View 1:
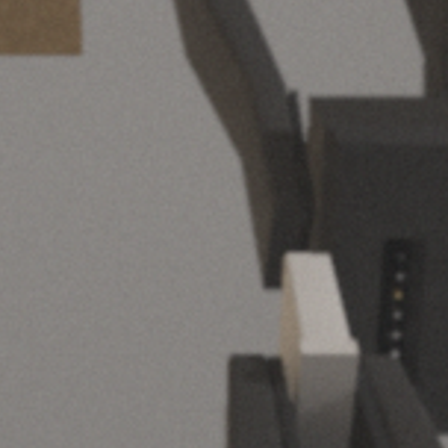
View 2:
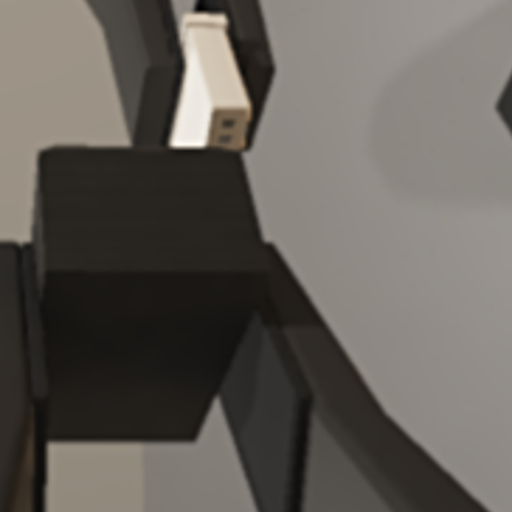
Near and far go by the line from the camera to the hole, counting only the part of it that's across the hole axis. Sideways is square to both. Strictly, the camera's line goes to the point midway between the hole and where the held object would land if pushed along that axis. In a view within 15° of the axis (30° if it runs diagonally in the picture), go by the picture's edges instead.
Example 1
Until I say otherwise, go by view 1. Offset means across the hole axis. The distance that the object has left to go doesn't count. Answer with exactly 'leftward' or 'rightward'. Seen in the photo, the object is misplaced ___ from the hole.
leftward

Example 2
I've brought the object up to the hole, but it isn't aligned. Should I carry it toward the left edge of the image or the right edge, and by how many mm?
The right edge, 13.0 mm

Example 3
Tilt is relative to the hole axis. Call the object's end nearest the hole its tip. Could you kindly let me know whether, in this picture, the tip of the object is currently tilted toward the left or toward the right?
The tip is tilted toward the right.

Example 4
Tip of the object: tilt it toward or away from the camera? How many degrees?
Away, 9°

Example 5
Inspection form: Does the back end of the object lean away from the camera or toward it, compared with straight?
The back end leans 9° away from the camera.

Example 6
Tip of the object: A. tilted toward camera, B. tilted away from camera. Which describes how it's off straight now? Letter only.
A

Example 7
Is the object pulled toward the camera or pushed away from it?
pulled

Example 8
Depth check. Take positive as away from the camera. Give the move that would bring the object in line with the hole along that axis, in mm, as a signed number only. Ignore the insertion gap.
+9.9
